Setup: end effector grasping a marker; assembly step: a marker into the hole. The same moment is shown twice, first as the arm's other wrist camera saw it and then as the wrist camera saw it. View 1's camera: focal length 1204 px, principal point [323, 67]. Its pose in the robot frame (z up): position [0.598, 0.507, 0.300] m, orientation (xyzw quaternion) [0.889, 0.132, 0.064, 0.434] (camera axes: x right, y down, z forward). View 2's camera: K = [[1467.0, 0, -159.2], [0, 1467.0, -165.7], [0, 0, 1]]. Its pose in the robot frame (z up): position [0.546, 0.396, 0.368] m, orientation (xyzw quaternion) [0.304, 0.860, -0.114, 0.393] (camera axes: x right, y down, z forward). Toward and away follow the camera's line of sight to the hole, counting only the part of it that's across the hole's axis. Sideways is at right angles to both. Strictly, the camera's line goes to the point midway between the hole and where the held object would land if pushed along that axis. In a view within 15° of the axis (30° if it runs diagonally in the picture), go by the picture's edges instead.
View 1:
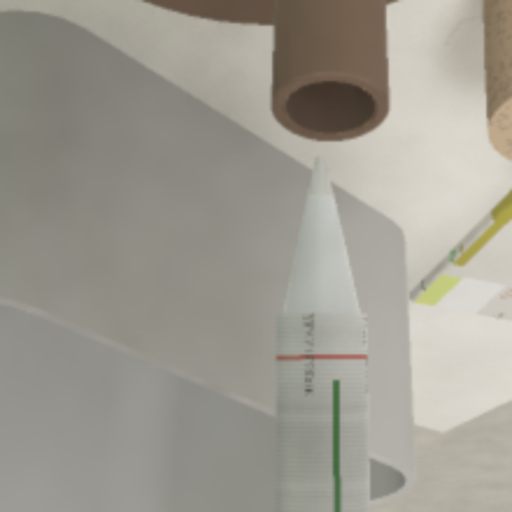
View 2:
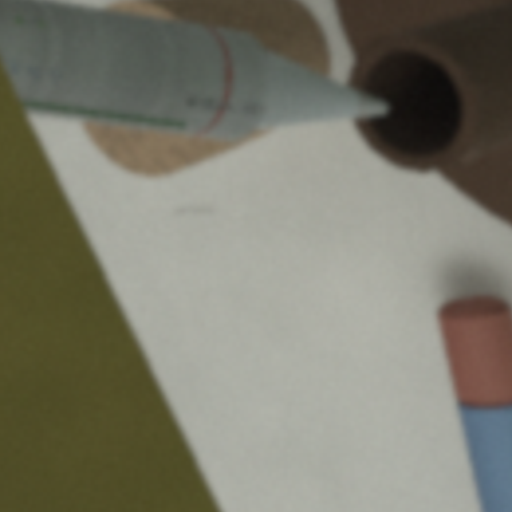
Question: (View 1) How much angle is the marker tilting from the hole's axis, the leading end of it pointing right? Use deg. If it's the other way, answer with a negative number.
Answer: 0
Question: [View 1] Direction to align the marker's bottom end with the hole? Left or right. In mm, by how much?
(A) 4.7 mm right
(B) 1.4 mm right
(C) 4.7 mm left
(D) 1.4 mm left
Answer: B
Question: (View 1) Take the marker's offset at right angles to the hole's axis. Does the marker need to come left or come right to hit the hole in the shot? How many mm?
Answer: Right, 1.4 mm
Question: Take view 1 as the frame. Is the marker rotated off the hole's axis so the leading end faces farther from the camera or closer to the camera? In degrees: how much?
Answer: 24° closer
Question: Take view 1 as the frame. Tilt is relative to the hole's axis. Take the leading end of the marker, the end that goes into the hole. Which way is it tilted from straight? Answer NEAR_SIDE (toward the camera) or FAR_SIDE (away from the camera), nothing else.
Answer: NEAR_SIDE
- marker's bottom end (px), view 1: [320, 157]
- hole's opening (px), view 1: [330, 109]
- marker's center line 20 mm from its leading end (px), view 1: [321, 303]
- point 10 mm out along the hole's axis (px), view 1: [330, 168]
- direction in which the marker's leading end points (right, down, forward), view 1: [-0.01, -0.97, 0.25]
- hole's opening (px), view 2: [409, 103]
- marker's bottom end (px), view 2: [383, 108]
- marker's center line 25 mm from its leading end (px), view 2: [209, 82]
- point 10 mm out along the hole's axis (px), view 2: [367, 117]
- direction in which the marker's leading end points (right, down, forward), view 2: [0.91, 0.18, 0.37]
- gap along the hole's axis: 8.4 mm
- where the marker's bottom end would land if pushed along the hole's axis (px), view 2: [418, 96]
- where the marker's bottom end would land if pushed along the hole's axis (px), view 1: [320, 108]
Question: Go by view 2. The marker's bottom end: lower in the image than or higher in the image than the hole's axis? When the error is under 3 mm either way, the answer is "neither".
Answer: neither
